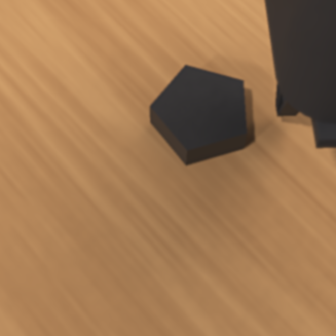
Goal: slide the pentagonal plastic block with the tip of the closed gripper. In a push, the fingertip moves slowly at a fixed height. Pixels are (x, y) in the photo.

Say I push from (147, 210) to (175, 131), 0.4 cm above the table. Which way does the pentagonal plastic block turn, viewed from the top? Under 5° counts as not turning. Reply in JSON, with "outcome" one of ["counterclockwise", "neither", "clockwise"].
{"outcome": "clockwise"}

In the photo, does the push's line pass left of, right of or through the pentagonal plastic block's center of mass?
Left of it

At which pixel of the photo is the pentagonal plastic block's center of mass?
(201, 114)
